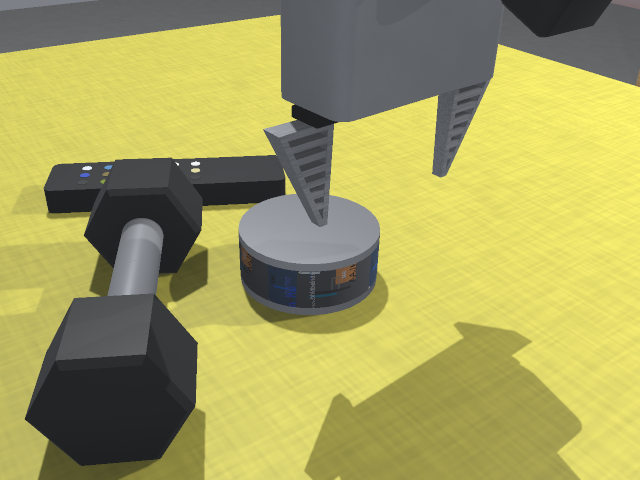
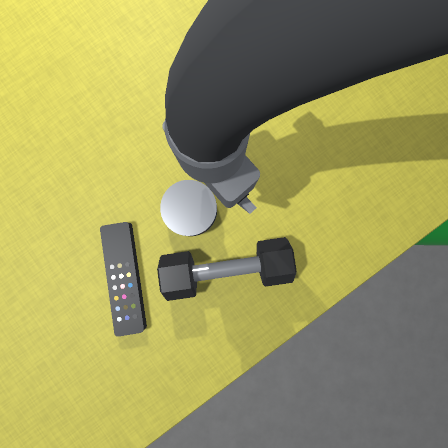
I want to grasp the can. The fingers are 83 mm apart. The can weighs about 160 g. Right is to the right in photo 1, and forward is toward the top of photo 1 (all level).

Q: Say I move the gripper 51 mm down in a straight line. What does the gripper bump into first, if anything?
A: Nothing
